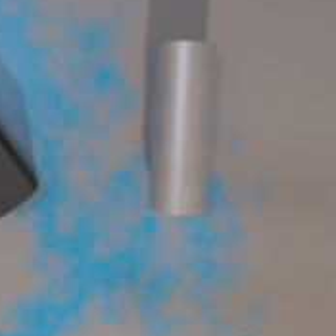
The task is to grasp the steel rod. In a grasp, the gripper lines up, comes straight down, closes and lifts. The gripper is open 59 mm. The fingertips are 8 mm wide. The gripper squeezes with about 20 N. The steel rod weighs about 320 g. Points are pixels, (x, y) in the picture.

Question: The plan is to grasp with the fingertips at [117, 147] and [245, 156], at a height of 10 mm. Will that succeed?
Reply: Yes
